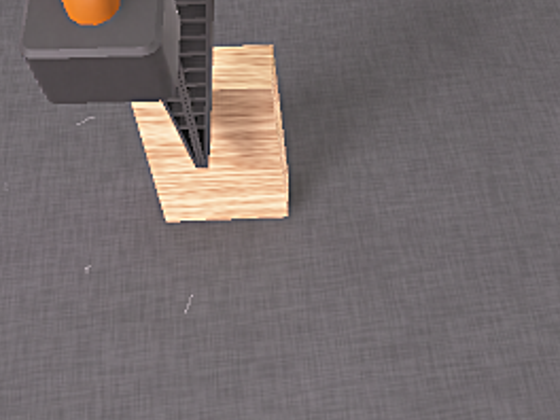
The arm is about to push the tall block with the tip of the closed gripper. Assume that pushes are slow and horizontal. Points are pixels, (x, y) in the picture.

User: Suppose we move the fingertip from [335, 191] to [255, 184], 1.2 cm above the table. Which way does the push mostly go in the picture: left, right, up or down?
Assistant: left

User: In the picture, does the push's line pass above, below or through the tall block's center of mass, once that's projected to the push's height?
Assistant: Through it

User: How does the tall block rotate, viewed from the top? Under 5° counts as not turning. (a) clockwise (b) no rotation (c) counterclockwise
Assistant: b
